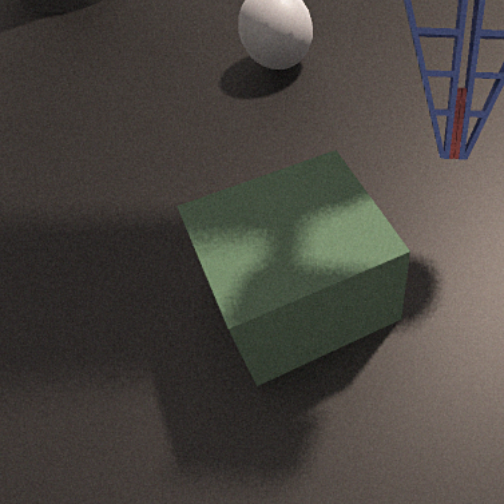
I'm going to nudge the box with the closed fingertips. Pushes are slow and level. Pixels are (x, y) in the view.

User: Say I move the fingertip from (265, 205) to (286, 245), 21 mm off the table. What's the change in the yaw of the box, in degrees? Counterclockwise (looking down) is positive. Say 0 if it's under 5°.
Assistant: 0
